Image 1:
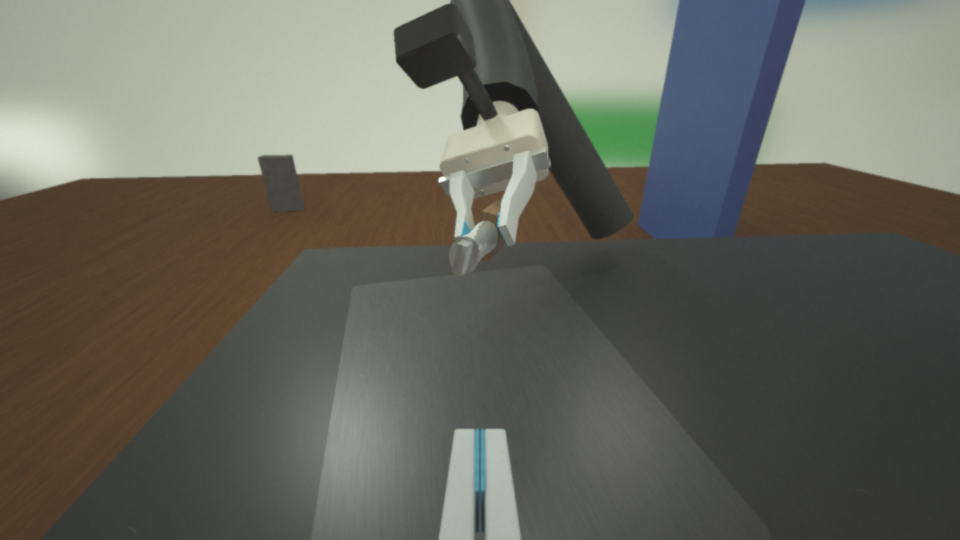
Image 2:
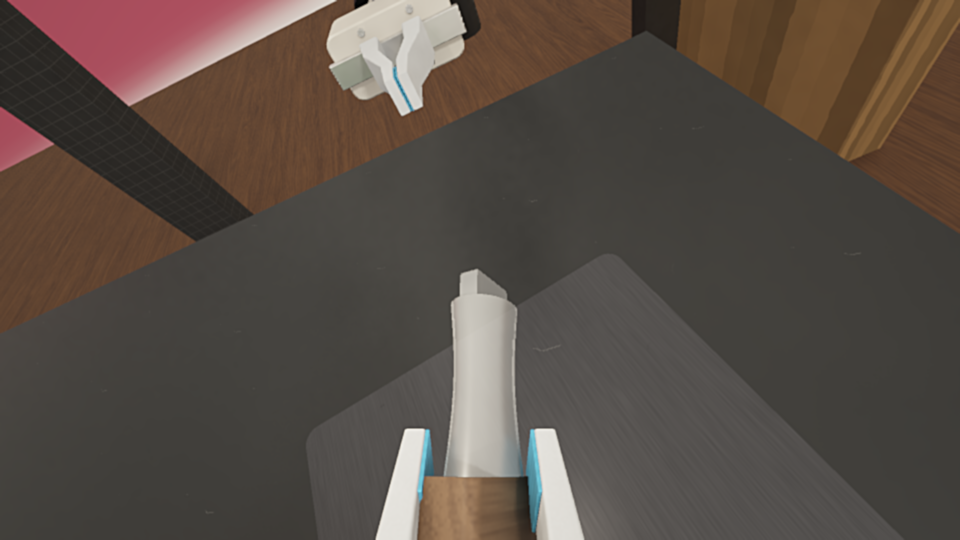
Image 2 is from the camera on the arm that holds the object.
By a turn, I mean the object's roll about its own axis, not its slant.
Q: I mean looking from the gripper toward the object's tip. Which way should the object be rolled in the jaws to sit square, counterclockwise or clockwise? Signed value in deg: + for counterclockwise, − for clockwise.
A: -31

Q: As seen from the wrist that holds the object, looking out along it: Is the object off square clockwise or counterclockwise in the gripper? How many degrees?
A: 31 degrees counterclockwise

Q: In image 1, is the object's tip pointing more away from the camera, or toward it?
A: toward

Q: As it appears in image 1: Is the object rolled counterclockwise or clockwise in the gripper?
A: clockwise

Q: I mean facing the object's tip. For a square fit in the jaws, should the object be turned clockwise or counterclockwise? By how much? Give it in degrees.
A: 31 degrees counterclockwise
